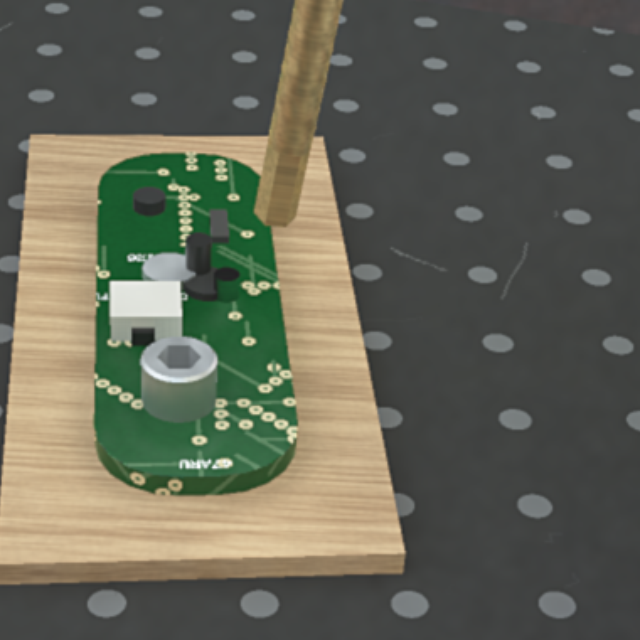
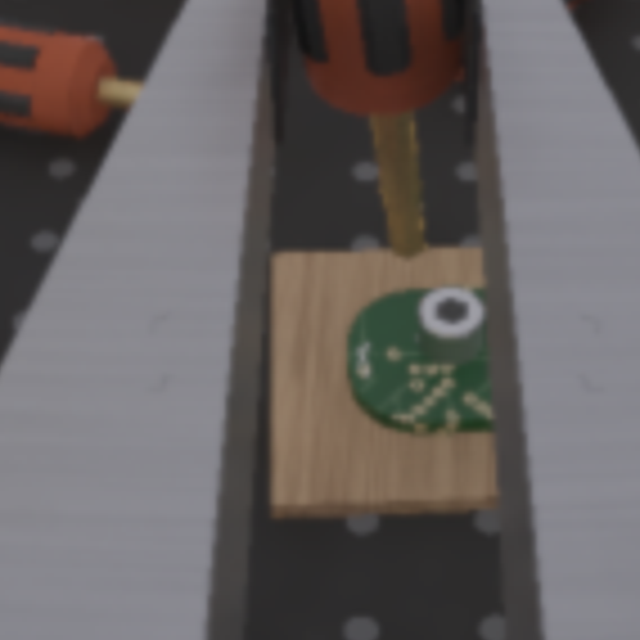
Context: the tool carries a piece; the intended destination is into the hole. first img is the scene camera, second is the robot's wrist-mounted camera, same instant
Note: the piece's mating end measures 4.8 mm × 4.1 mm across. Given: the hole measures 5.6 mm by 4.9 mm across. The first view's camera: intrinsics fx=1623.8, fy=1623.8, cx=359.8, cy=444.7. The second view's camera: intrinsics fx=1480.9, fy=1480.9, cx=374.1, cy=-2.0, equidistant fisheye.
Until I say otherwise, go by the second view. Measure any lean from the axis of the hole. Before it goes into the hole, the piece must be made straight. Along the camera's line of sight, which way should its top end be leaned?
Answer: Away from the camera
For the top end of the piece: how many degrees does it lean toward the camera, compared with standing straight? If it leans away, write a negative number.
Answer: +7°
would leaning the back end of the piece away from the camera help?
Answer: yes
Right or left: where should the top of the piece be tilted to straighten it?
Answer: right
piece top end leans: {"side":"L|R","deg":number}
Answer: {"side":"L","deg":5}
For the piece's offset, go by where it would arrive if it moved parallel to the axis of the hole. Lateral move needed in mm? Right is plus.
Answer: 6.2 mm
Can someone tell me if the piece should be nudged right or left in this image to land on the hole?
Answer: It should be nudged right.
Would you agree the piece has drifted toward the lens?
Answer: Yes
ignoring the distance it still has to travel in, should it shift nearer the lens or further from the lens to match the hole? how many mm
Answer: further from the lens, 11.2 mm
